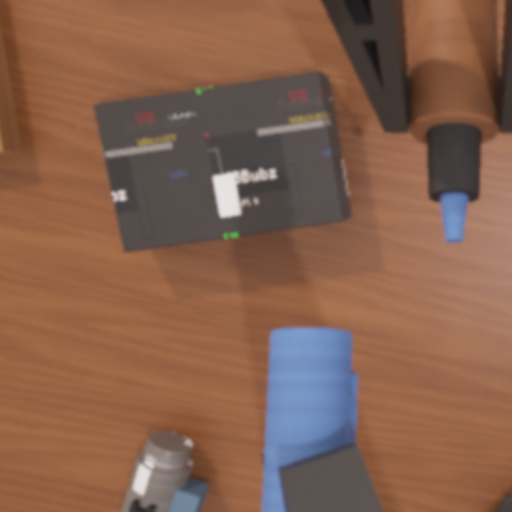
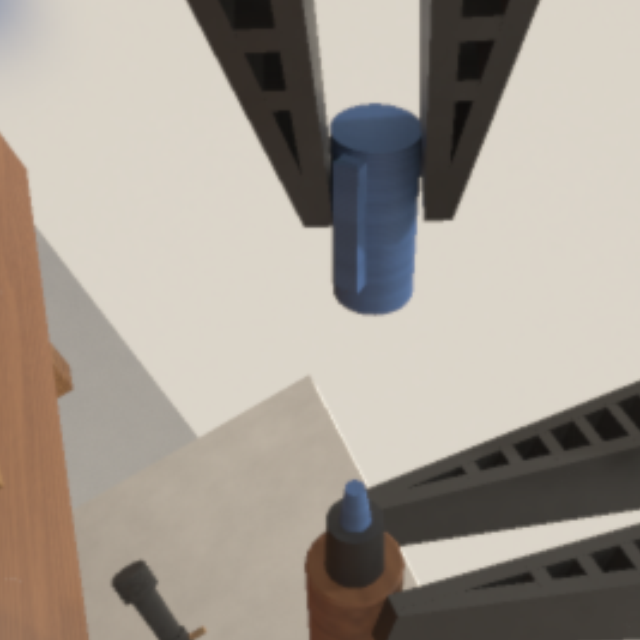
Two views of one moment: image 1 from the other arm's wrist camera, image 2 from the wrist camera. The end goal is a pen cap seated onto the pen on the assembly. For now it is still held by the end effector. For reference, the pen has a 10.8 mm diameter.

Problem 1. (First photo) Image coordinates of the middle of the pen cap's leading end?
(312, 332)

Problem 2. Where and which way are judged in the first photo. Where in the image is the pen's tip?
(454, 241)

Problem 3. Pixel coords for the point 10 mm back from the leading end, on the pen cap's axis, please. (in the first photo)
(309, 393)

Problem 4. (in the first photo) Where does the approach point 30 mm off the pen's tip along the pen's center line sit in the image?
(454, 403)

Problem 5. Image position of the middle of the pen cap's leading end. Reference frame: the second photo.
(372, 290)

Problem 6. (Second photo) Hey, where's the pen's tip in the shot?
(355, 487)

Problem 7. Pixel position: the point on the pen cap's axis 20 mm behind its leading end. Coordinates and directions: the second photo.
(375, 188)

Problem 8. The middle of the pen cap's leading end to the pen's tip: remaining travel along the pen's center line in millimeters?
19 mm

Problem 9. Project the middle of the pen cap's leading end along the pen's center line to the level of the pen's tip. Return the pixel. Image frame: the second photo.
(371, 369)

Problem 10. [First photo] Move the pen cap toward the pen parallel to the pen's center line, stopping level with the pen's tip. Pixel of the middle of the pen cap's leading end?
(316, 222)

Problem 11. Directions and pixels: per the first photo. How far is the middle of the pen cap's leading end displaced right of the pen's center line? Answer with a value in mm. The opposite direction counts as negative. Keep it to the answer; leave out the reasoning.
-25

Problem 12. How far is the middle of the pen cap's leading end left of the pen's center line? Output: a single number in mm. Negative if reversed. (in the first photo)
25

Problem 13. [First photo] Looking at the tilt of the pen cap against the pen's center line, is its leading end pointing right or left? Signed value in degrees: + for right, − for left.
0

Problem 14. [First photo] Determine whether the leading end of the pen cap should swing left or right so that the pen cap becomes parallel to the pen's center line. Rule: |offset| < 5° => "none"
none

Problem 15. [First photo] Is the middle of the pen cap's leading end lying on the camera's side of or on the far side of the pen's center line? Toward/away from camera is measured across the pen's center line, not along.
Camera's side
